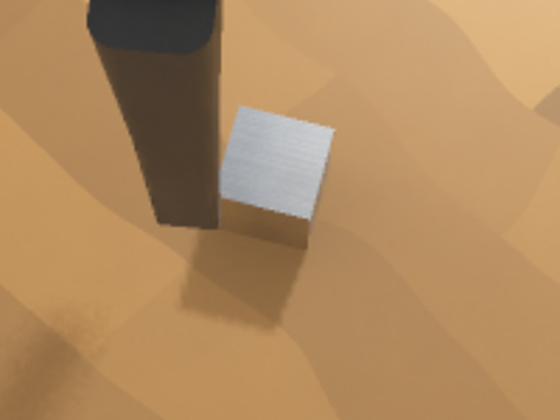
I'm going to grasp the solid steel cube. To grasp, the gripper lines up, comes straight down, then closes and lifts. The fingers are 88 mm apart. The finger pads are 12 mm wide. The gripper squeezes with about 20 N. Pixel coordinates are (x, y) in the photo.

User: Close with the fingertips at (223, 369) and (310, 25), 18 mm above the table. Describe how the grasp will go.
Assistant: It's held firmly, and lifts cleanly.
